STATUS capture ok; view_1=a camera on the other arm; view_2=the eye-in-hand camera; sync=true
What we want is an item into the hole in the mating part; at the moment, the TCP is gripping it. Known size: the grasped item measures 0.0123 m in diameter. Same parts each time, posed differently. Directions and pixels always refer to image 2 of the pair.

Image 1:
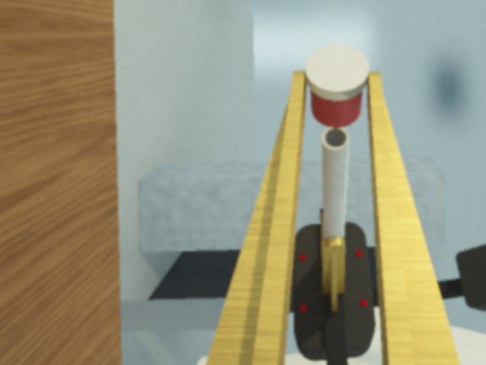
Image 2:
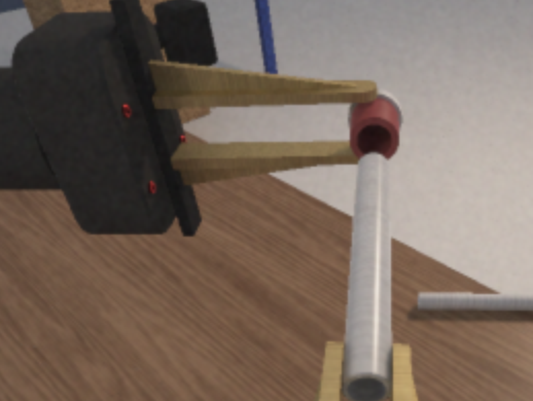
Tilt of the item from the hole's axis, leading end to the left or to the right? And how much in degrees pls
0°
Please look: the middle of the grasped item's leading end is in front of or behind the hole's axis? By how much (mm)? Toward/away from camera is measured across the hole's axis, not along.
0.0 mm
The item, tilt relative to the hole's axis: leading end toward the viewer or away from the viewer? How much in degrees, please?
0°
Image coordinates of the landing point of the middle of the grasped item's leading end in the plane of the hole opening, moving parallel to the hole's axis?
(374, 140)

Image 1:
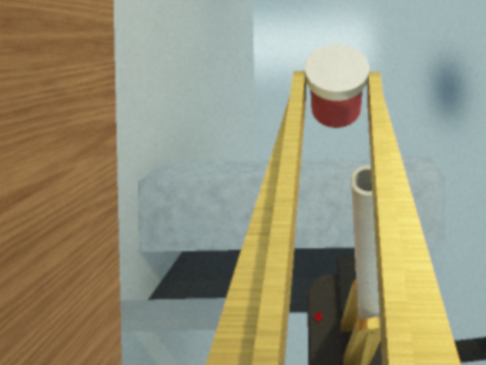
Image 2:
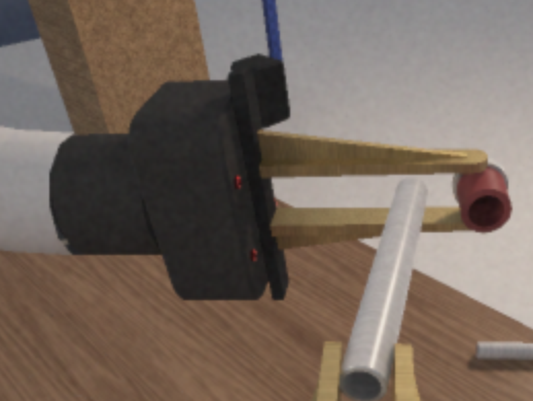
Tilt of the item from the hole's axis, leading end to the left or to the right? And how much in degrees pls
Right, 7°
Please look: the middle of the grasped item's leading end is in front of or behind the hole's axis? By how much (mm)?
In front, 16.3 mm
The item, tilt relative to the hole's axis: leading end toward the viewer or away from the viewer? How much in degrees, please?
Away, 5°
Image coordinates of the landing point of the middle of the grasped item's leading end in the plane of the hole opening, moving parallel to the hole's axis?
(411, 188)

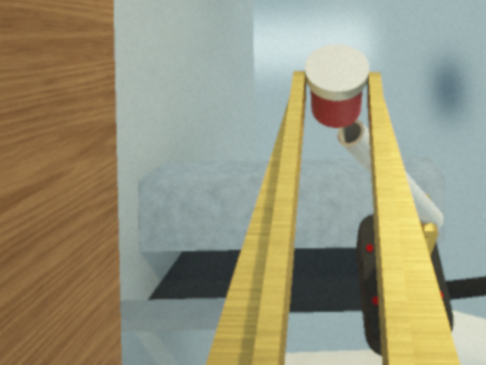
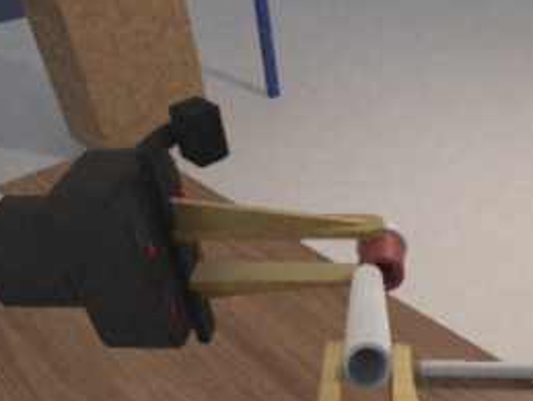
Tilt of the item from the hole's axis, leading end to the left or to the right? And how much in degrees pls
Left, 1°
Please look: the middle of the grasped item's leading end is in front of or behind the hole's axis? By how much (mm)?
In front, 5.7 mm
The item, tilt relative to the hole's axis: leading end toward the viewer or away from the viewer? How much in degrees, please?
Away, 28°
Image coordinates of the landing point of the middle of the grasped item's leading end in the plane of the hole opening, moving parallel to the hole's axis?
(367, 264)

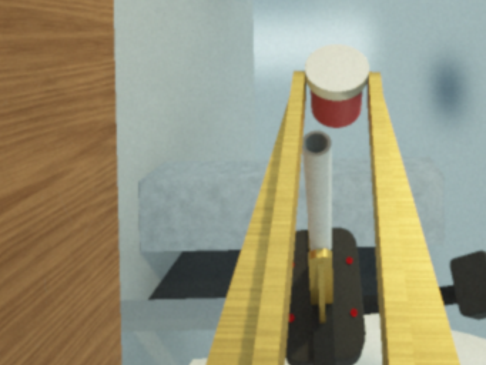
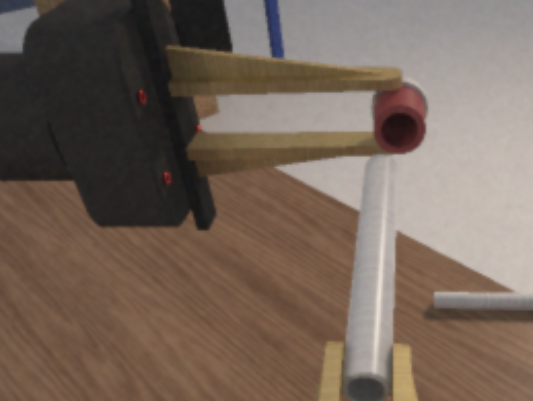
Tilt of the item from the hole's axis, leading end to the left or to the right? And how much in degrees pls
Right, 1°
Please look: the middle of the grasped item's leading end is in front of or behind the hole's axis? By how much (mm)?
Behind, 8.2 mm
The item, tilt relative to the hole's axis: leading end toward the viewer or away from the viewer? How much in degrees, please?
0°
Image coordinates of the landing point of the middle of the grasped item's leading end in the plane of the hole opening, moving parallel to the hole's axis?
(381, 150)

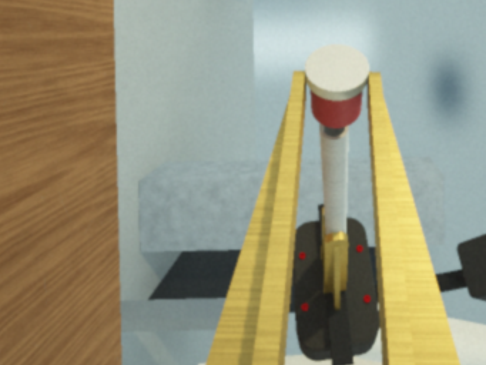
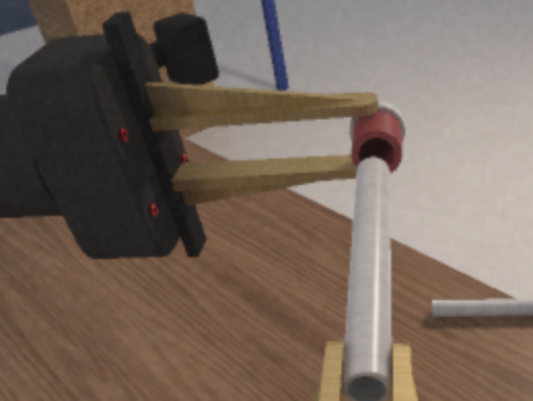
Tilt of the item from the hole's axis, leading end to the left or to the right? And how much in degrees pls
0°
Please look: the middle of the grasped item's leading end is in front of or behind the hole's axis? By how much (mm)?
Behind, 1.0 mm
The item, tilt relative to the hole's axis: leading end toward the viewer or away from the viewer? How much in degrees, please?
Away, 1°
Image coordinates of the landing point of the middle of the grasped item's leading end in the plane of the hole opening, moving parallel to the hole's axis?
(373, 157)
